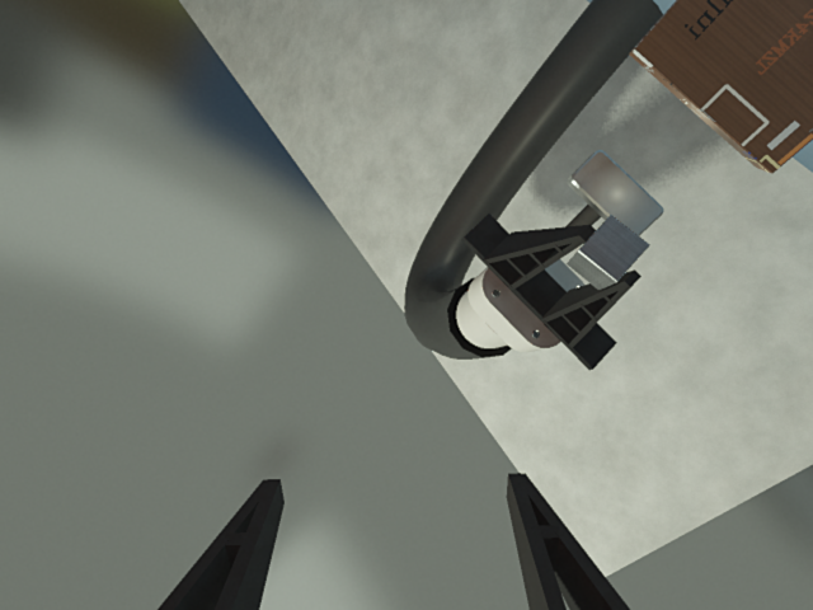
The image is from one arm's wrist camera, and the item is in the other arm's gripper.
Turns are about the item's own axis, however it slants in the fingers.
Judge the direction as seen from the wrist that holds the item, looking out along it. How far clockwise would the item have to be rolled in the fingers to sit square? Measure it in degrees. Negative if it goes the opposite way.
-5
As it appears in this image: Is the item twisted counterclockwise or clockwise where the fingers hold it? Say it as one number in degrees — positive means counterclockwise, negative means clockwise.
5
